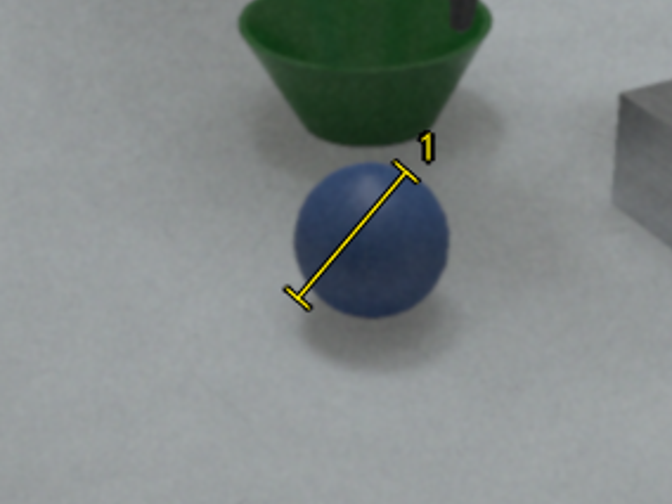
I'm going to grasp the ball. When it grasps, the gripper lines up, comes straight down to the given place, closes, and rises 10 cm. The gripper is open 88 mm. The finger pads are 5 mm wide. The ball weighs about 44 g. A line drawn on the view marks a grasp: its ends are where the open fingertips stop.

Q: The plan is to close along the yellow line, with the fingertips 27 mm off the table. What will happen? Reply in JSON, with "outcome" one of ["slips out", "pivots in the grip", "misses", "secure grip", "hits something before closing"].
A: {"outcome": "secure grip"}
